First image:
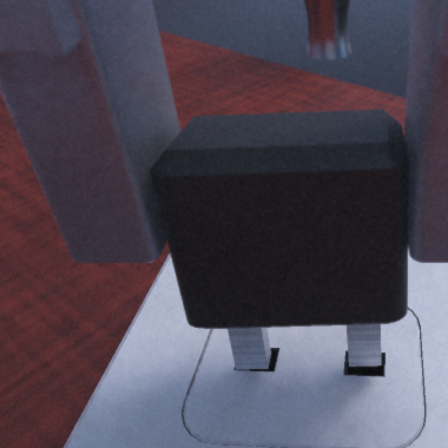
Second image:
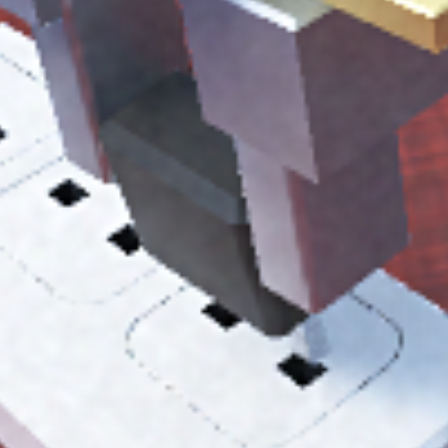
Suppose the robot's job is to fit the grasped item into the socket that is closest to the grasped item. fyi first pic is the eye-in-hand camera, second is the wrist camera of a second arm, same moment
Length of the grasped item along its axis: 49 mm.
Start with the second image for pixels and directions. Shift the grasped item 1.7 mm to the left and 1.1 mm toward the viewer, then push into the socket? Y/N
No. Swing the grasped item's tail end 4° to the right and 5° away from the viewer, pivoting on its leading end. Turn it 3° clockwise, as seen from its tail end. Then make that move, and push it straight in.
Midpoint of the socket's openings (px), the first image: [310, 361]
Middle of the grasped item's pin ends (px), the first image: [309, 361]
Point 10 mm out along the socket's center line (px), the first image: [308, 327]
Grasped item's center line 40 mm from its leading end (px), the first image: [289, 180]
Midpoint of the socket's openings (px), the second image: [263, 339]
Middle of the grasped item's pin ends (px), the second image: [269, 323]
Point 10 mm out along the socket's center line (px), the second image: [253, 300]
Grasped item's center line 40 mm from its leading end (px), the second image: [218, 170]
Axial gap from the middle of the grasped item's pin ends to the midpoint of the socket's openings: 2.4 mm
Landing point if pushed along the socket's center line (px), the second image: [271, 332]
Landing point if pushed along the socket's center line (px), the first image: [310, 369]
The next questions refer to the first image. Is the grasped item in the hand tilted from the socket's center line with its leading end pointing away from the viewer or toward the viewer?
Toward
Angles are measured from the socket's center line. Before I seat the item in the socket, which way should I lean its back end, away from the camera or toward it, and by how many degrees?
Toward the camera, by 6 degrees.
